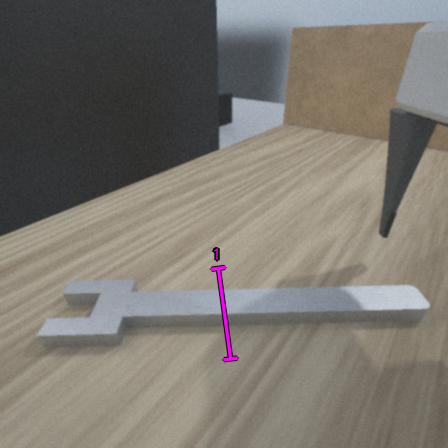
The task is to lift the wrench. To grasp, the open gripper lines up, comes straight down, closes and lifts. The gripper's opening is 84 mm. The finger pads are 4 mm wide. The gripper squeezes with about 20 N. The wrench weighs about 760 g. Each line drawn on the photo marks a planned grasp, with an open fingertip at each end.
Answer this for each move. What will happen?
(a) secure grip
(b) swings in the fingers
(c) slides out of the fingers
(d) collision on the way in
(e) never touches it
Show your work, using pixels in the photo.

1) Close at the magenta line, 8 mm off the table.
Open fingertips: [218, 268] and [230, 358]
Way in: clear.
The fingers overlap it by 6 mm from their tips.
Width at the pads: 22 mm
Once gripped, the pads press on it about 5° from head-on.
Weight: about 760 g
Center of mass: [223, 307], 2 mm horizontally from the middle of where it's gripped
The pads can hold that.
Answer: a
